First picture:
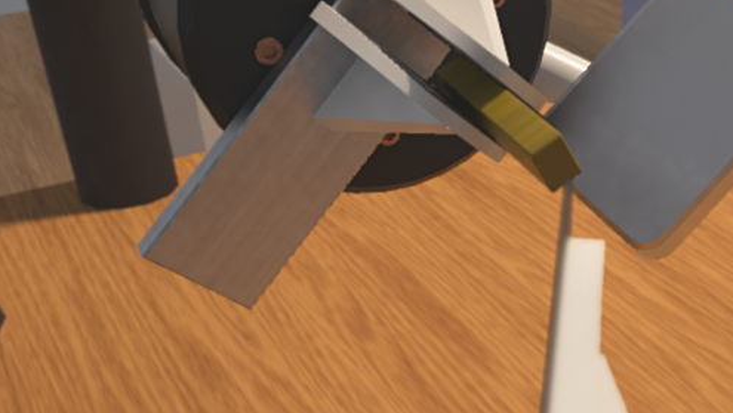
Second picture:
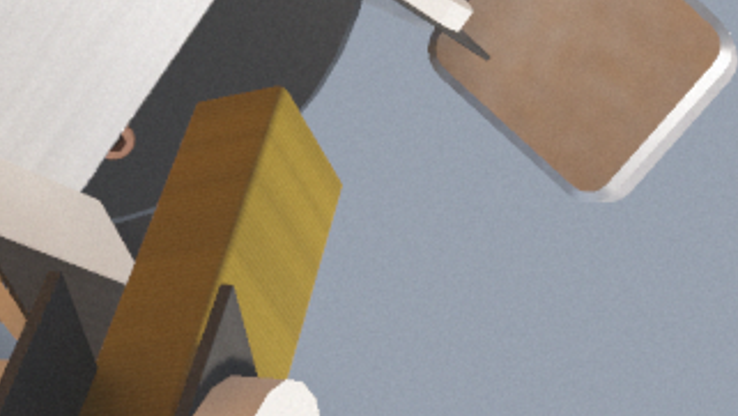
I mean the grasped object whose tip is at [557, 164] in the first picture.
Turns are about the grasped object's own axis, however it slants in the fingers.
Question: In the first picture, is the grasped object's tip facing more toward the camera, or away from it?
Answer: toward

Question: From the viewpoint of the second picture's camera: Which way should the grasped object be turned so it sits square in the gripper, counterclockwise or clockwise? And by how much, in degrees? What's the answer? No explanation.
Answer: 18° clockwise

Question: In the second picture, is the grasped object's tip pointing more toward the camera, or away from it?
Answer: away

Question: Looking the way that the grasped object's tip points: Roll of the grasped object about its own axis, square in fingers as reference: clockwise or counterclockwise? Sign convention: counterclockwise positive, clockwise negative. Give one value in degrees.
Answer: 18
